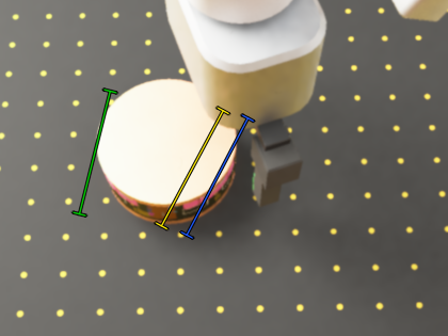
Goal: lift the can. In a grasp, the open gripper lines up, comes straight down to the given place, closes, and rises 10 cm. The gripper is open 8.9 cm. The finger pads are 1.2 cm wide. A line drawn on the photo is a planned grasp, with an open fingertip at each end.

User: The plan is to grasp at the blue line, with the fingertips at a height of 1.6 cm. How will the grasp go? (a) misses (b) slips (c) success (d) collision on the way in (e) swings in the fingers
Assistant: b
